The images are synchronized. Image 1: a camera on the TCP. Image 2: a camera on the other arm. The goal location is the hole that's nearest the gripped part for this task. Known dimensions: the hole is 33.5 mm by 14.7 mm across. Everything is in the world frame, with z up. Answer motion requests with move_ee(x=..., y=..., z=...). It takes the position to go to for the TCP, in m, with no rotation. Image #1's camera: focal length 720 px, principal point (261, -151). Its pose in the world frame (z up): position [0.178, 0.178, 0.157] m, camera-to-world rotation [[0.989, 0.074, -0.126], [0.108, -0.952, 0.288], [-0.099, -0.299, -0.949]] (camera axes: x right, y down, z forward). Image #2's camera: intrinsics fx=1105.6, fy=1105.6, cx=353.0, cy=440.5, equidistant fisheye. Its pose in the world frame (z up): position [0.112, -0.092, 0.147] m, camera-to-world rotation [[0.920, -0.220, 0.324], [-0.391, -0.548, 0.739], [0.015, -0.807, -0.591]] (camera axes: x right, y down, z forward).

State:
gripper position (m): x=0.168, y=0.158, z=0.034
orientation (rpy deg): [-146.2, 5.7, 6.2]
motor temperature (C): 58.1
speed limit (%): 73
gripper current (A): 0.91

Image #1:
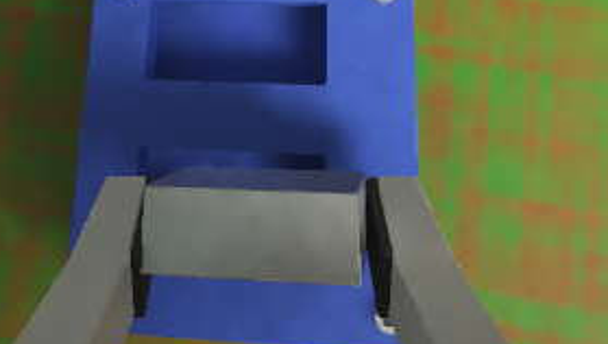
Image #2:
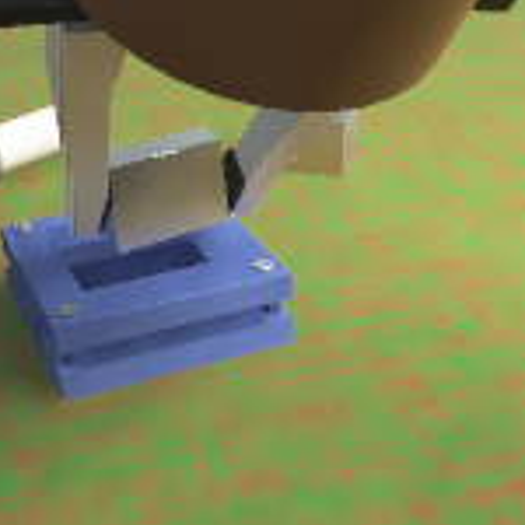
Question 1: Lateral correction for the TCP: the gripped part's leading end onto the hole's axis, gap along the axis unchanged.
move_ee(x=0.160, y=0.157, z=0.034)
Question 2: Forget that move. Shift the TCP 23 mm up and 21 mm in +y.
move_ee(x=0.168, y=0.179, z=0.057)
